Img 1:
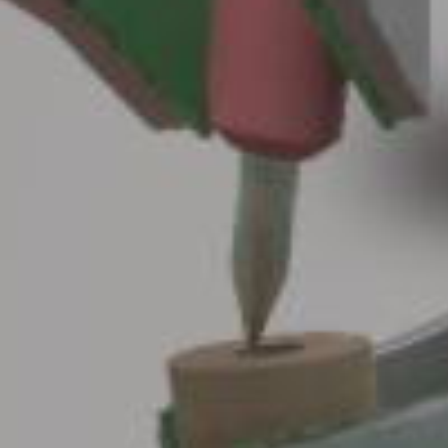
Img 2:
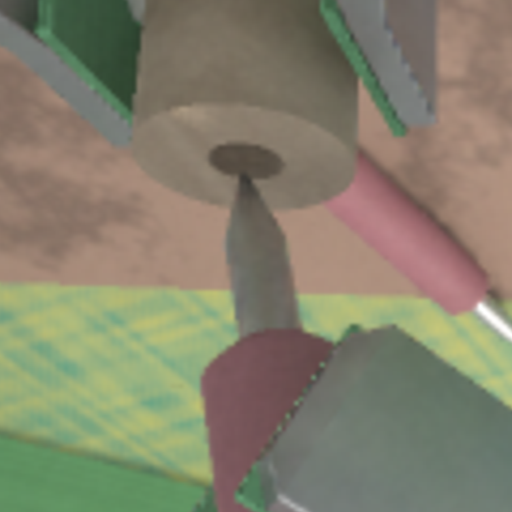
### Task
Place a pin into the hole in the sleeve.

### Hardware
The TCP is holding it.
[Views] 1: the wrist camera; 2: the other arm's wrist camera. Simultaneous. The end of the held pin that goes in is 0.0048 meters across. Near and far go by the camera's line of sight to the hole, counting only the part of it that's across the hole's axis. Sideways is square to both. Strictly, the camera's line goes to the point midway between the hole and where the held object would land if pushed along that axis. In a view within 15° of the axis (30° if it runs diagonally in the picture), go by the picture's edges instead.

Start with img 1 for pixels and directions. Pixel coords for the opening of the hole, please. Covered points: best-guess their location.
(270, 349)
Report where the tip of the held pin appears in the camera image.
(251, 346)
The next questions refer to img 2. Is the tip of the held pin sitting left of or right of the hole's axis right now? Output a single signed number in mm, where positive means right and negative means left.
-0.2
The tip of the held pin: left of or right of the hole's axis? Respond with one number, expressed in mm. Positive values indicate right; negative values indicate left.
-0.2
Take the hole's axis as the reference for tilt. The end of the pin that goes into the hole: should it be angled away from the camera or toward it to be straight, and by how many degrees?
Toward the camera, 13.6°
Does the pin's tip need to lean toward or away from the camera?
It needs to lean toward the camera.
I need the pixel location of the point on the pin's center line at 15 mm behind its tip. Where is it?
(268, 318)
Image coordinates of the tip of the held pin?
(243, 175)
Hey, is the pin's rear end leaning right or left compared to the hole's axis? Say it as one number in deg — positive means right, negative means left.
9.6
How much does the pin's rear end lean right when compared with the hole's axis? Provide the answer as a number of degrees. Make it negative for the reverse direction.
9.6
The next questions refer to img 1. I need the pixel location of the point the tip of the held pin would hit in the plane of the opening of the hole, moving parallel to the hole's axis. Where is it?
(252, 351)
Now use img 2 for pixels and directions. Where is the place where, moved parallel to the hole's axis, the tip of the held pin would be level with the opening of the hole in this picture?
(244, 170)
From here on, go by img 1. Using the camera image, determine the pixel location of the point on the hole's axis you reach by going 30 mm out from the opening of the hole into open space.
(221, 10)
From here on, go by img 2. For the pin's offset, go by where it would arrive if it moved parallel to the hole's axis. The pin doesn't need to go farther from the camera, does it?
No, it doesn't.
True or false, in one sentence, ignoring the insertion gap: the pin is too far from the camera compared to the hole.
True, it is too far from the camera.
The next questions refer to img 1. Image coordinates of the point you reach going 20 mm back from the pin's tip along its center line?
(273, 131)
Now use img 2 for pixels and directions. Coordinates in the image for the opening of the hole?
(246, 161)
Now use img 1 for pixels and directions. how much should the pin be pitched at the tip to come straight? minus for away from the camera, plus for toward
+11.2°
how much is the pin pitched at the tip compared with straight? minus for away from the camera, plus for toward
-11.2°
